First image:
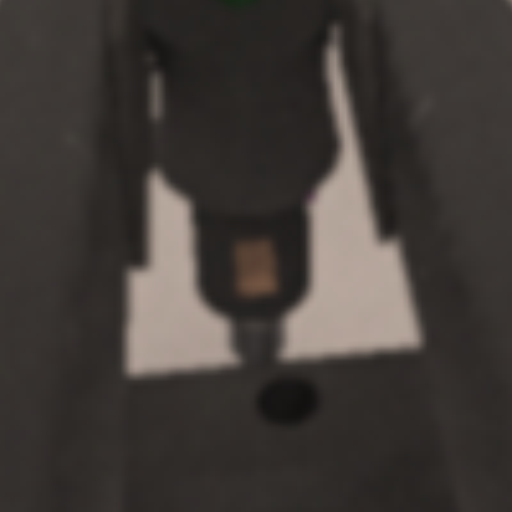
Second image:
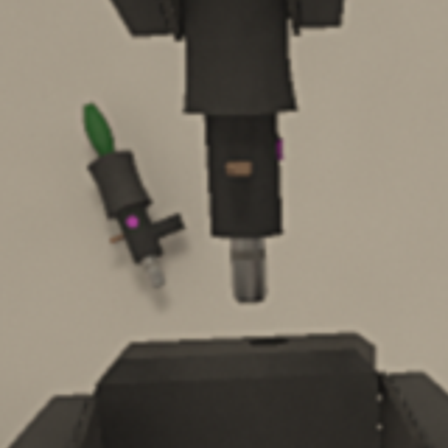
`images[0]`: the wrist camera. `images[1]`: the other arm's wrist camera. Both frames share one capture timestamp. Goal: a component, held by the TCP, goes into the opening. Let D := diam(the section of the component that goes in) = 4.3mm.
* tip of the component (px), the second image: (250, 301)
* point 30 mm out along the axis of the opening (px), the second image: (250, 78)
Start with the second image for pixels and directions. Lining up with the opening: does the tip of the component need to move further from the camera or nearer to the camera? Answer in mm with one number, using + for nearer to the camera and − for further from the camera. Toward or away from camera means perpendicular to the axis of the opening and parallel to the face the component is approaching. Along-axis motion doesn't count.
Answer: 1.4
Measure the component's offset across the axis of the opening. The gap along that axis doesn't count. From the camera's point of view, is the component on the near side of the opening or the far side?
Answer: The far side.
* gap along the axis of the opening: 4.7 mm
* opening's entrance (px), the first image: (288, 400)
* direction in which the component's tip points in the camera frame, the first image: [-0.04, 0.74, 0.67]
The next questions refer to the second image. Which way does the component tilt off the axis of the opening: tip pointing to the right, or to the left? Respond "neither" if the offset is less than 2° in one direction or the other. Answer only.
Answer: neither
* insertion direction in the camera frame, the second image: [0.04, 0.95, 0.30]
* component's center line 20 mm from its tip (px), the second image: (241, 127)
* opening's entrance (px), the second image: (269, 341)
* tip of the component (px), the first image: (258, 350)
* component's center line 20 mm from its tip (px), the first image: (248, 162)
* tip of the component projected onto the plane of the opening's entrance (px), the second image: (253, 340)
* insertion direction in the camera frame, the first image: [-0.01, 0.74, 0.67]
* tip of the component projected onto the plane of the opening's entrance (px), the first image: (261, 391)
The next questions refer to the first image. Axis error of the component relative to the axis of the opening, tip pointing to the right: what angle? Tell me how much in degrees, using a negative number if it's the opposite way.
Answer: -1.3
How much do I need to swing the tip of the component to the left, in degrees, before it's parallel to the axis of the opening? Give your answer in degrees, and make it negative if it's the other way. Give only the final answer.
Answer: -1.3
